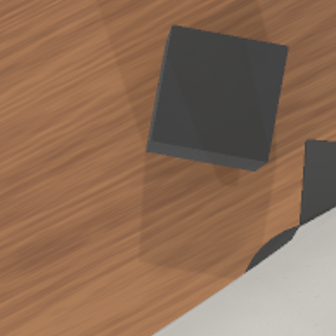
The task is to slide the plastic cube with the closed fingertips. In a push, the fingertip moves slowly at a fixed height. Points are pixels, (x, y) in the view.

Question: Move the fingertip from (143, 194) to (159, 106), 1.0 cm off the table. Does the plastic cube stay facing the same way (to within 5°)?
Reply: No.
